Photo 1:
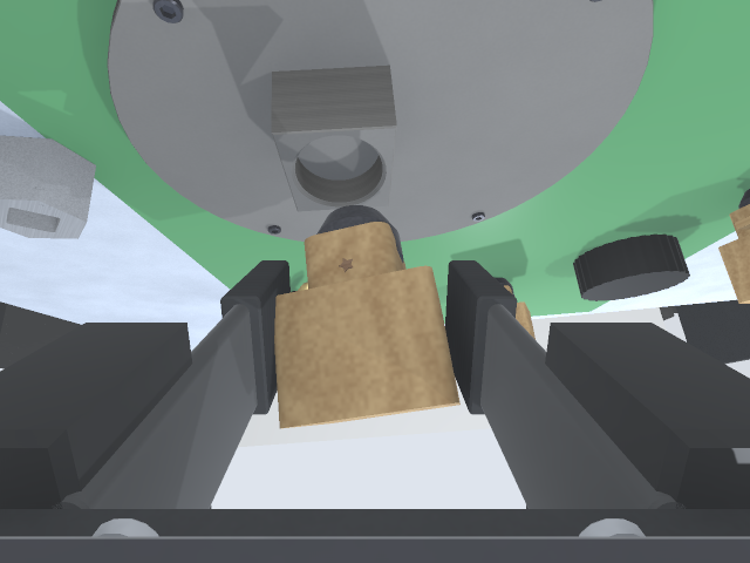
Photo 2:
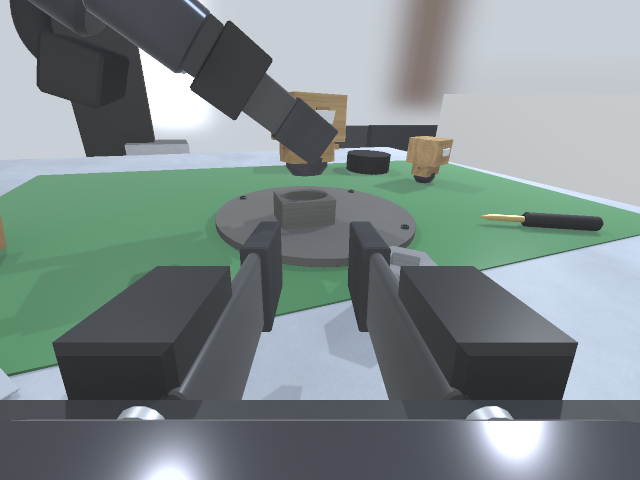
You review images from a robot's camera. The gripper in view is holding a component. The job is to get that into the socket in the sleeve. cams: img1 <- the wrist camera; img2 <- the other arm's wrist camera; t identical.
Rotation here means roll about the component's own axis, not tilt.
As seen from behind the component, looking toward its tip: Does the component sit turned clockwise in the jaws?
no
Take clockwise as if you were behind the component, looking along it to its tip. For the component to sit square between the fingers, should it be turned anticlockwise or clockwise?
clockwise
